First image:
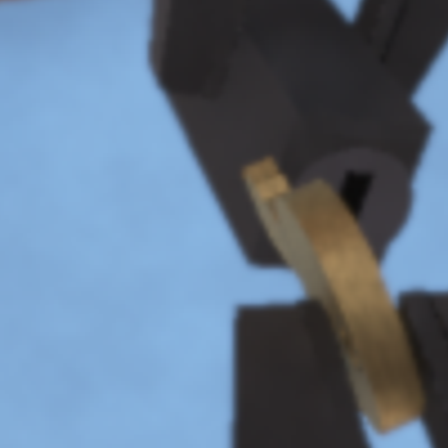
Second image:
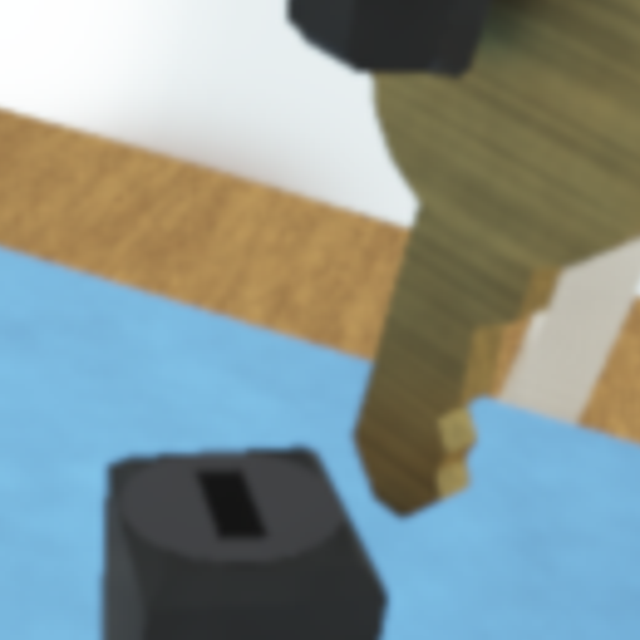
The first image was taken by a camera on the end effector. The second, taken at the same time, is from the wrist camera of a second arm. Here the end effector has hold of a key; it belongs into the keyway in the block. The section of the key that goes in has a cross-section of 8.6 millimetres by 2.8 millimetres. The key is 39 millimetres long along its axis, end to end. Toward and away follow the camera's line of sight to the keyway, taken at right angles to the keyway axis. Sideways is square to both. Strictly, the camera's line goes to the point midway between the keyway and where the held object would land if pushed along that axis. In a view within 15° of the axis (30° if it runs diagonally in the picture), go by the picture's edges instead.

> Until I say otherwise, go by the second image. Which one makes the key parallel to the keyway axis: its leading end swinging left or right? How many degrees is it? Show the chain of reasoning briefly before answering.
Leading end at (402, 502)
20 mm back along its center line: (498, 209)
If it were straight, that would be at (457, 186)
The difference has a component of 40.8 px right
At about 18.62 px/mm, that's 40.8 / 18.62 = 2.2 mm
Its rear end leans asin(2.2 / 20) = 6° that way, so its leading end points left
So: Right, 6°
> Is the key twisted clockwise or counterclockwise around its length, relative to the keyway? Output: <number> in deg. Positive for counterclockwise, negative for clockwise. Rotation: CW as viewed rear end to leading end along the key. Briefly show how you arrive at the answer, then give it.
Across its leading end, its midline runs from (387, 492) to (416, 513)
Matched to the keyway, that would run from (397, 490) to (406, 515)
So it's rolled about 32° counterclockwise
So: 32
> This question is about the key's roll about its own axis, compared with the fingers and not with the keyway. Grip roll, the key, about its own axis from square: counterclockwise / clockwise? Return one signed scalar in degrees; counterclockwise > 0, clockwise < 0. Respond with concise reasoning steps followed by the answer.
Across its leading end, its midline runs from (387, 492) to (416, 513)
Square in the fingers, that would run from (392, 490) to (411, 515)
So it's rolled about 18° counterclockwise
So: 18
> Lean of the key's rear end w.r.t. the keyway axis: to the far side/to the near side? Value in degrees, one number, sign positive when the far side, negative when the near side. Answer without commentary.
-7
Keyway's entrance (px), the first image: (347, 209)
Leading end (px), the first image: (261, 182)
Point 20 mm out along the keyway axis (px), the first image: (416, 319)
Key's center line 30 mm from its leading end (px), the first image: (352, 312)
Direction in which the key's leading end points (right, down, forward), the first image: [-0.19, -0.46, 0.87]
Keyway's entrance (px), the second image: (230, 504)
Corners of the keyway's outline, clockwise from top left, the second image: (194, 472), (241, 469), (269, 538), (219, 541)
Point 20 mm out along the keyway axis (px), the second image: (259, 195)
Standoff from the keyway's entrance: 0.9 mm
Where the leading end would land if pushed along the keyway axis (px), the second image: (400, 514)
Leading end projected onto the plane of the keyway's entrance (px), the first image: (259, 178)
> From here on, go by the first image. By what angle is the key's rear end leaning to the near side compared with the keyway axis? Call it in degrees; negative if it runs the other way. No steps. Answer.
9
